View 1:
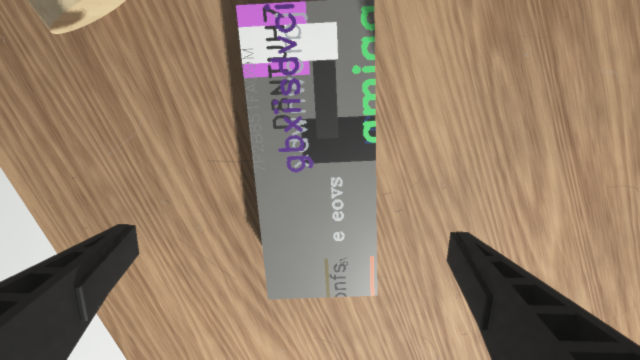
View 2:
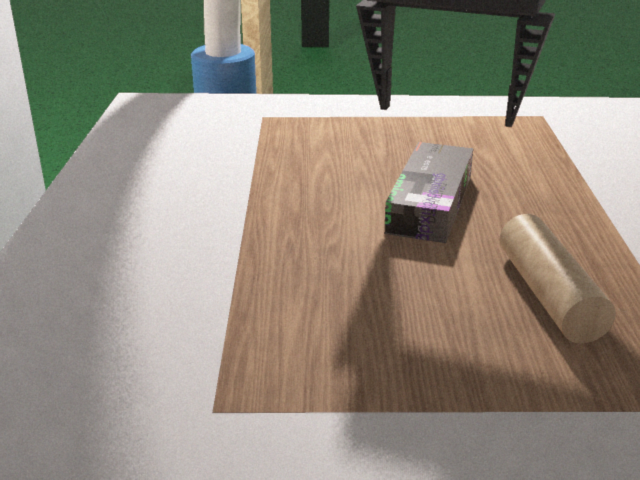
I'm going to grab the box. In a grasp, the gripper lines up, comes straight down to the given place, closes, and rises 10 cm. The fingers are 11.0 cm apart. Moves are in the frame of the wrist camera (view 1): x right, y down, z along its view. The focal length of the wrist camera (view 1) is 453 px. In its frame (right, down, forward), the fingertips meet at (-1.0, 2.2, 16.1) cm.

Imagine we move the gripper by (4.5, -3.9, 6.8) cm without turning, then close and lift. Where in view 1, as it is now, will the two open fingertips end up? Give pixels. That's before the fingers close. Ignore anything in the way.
(280, 145) and (498, 150)

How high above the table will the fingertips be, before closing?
0.9 cm

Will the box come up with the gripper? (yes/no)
no
